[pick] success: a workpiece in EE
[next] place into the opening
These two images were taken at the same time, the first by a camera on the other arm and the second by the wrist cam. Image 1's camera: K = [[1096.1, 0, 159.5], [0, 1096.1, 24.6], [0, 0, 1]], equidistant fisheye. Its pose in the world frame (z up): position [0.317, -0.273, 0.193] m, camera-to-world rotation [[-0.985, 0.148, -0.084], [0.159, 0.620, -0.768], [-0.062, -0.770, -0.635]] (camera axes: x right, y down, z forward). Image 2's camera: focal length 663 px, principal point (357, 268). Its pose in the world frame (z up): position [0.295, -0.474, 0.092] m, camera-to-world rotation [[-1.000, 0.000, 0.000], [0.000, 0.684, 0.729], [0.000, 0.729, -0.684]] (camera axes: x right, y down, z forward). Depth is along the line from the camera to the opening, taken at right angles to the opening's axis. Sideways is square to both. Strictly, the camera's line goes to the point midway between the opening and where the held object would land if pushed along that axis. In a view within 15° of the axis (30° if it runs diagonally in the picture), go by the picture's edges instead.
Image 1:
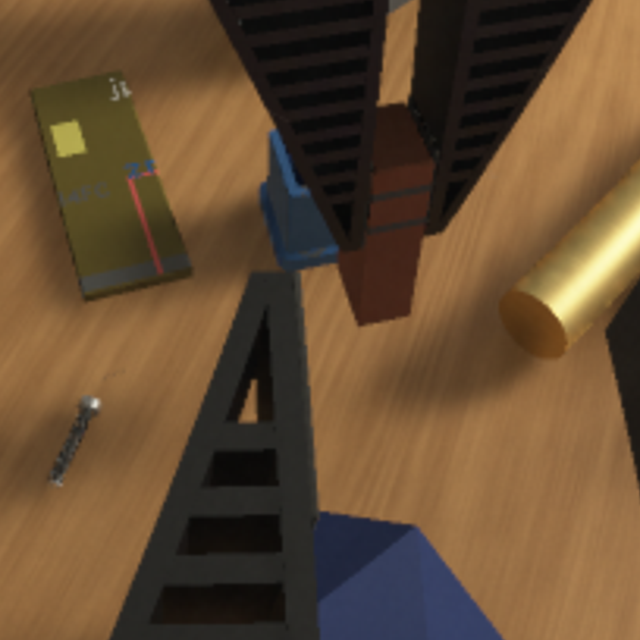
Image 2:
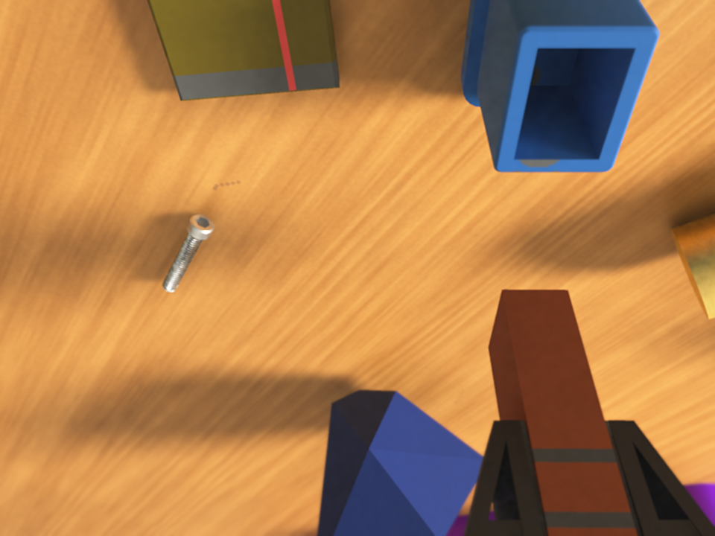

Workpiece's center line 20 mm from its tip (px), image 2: (549, 427)

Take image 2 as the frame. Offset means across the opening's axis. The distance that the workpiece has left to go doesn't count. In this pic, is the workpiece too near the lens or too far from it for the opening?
Too far

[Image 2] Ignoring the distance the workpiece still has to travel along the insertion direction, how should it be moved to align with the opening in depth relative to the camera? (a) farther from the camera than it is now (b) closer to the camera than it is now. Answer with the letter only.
b
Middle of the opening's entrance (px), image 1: (313, 156)
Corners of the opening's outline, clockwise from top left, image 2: (537, 48), (635, 48), (598, 159), (513, 159)
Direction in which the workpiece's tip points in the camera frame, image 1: [0.07, 0.77, 0.63]
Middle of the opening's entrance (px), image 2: (570, 107)

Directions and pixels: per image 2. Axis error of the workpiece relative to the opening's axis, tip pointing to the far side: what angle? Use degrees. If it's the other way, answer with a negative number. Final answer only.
0

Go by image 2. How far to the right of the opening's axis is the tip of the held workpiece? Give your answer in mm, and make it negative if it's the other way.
-13

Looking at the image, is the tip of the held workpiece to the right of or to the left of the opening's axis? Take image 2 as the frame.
Left
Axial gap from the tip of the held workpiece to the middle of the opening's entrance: 2 mm
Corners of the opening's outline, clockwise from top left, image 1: (279, 135), (328, 126), (348, 178), (297, 187)
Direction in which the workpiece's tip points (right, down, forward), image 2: [0.01, -0.73, 0.69]
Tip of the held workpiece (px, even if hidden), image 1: (372, 292)
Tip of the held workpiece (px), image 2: (525, 318)
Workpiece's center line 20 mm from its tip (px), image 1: (380, 224)
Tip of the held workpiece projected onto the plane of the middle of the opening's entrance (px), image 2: (523, 310)
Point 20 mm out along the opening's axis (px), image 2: (613, 219)

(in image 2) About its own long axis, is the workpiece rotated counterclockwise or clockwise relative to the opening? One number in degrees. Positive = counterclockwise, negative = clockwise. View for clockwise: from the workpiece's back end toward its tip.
0
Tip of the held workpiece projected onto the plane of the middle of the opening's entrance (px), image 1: (371, 297)
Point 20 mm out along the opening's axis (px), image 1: (316, 88)

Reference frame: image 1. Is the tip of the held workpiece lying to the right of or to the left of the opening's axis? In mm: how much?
14 mm right

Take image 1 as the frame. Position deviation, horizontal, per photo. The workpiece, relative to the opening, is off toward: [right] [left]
Right
